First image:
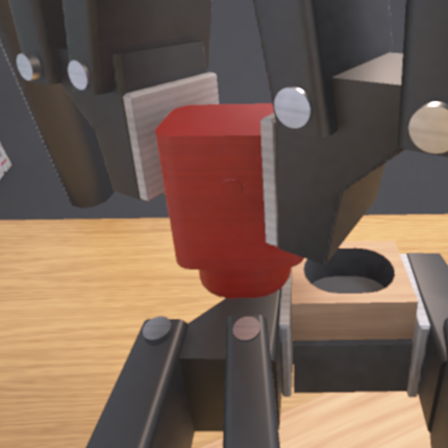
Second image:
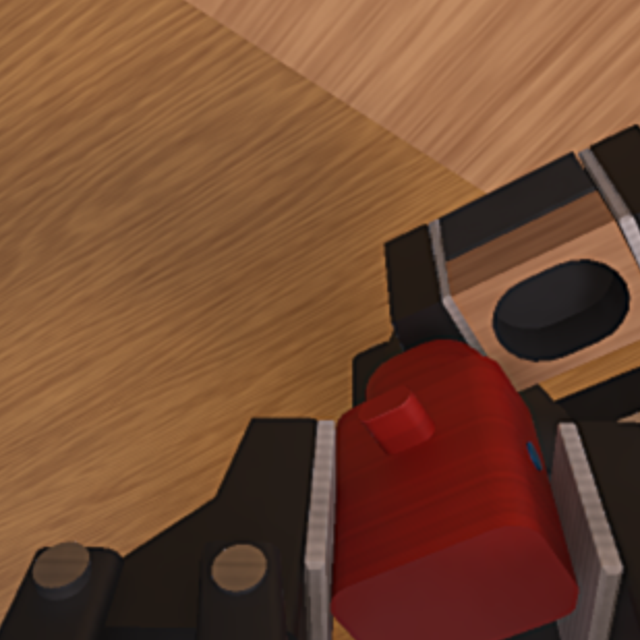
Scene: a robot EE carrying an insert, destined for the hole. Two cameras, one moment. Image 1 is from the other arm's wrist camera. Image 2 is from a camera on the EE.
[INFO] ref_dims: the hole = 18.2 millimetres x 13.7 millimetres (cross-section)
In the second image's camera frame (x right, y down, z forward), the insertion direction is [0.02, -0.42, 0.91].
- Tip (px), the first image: [246, 273]
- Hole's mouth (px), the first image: [348, 268]
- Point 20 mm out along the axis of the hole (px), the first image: [352, 179]
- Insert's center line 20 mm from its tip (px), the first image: [239, 184]
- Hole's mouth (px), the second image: [560, 312]
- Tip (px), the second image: [428, 383]
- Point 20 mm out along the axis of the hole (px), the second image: [600, 418]
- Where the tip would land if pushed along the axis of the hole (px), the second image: [428, 381]
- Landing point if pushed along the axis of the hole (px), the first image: [246, 275]
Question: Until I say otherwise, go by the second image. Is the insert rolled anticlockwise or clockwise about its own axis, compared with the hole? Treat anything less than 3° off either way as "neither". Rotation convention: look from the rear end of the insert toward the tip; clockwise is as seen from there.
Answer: neither
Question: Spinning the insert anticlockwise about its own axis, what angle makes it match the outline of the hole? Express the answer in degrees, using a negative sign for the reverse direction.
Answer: -0.3
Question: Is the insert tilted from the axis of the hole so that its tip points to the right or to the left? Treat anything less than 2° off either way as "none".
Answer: none
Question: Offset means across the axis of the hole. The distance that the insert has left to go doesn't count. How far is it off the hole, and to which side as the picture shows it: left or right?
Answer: 19 mm to the left
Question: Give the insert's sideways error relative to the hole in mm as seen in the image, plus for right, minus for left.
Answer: -19 mm
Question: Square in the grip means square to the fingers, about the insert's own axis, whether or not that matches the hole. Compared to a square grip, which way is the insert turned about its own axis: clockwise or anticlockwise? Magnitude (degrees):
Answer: 30.4° anticlockwise
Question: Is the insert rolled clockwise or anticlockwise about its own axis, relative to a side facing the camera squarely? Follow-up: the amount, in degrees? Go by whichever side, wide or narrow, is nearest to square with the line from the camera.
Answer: 22.9° anticlockwise
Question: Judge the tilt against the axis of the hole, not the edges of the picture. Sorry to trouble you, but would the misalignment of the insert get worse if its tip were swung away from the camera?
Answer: No
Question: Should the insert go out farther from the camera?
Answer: No
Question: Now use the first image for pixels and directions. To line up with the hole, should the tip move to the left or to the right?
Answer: Right
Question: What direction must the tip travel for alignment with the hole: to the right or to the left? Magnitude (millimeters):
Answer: 20 mm right
